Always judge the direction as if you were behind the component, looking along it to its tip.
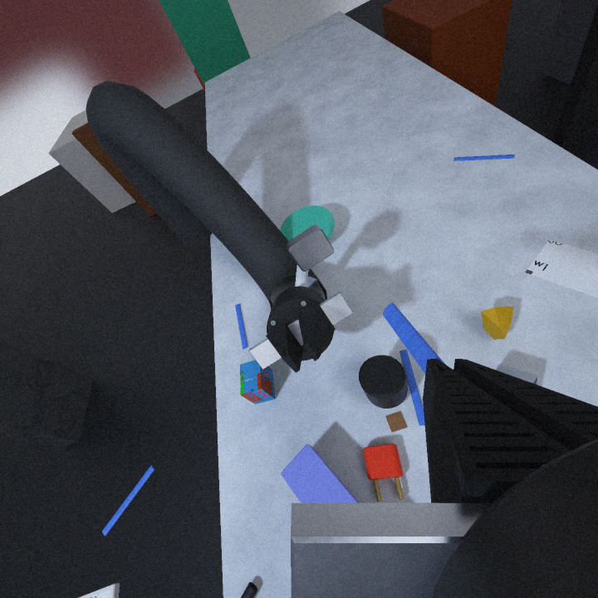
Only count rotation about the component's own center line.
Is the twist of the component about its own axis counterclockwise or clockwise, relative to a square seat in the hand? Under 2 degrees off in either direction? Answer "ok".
clockwise

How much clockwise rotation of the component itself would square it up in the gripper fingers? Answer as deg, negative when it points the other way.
-32

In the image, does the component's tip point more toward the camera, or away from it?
away
